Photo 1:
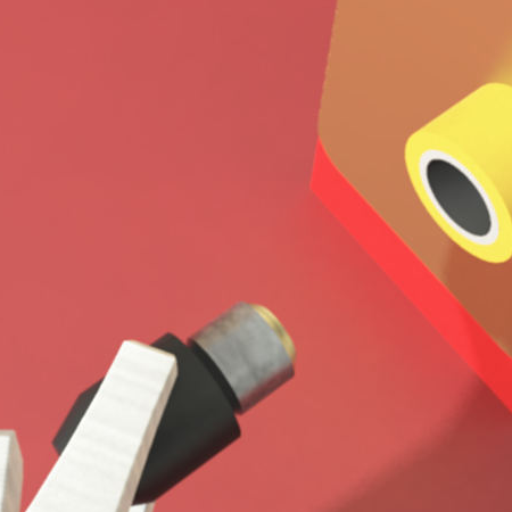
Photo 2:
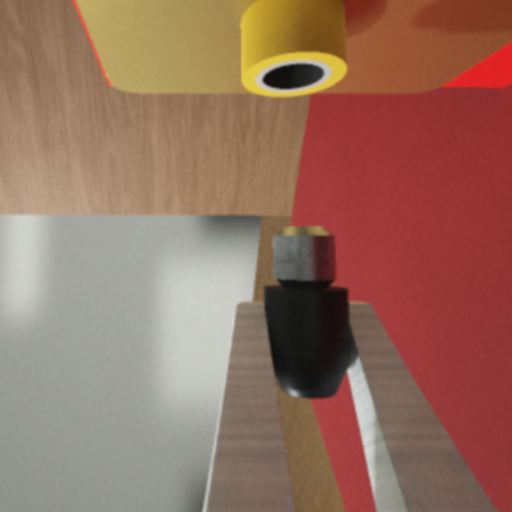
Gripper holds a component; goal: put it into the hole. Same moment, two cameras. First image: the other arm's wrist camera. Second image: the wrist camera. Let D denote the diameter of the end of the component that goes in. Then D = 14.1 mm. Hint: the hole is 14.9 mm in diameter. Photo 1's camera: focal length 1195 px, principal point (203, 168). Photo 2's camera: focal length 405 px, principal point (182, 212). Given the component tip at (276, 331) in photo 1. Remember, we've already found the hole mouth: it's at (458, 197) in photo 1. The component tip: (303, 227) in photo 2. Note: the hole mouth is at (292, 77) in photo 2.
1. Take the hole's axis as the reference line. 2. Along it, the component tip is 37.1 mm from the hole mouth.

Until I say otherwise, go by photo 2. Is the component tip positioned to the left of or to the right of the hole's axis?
Right
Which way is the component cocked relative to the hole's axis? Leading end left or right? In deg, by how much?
0.0 deg
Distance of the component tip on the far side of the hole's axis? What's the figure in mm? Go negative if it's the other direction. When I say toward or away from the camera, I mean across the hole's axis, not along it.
+0.5
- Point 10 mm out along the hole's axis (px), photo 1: (411, 231)
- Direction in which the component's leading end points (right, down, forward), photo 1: [0.80, -0.53, 0.29]
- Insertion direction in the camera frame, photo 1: [0.80, -0.53, 0.29]
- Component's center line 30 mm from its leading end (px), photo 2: (306, 358)
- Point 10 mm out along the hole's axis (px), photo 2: (293, 116)
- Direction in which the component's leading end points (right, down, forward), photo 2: [0.00, -0.99, 0.10]
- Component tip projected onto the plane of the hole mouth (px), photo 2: (298, 77)
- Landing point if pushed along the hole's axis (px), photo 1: (456, 201)
